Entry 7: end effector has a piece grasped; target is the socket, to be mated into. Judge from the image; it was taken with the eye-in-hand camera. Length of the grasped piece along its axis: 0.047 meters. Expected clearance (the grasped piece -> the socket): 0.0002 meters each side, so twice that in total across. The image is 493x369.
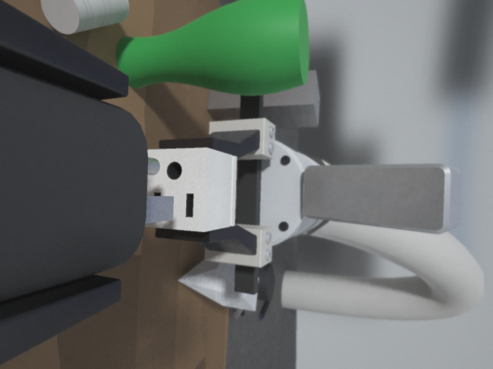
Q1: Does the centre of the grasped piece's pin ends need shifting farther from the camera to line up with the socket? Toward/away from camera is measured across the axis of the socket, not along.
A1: Yes
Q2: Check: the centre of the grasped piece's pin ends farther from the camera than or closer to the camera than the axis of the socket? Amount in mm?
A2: Closer, 4.0 mm
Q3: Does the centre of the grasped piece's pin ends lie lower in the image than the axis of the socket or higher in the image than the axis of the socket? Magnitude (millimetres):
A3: Lower, 0.1 mm
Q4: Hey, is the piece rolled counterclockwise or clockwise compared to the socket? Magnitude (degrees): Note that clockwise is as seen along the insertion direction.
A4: 0.0°
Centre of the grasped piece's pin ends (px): [153, 188]
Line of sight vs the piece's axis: 39.1°
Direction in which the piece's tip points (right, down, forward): [0.39, 0.03, 0.92]
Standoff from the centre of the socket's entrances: 14.9 mm
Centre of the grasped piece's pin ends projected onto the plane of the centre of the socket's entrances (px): [183, 189]
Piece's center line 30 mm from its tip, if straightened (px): [46, 183]
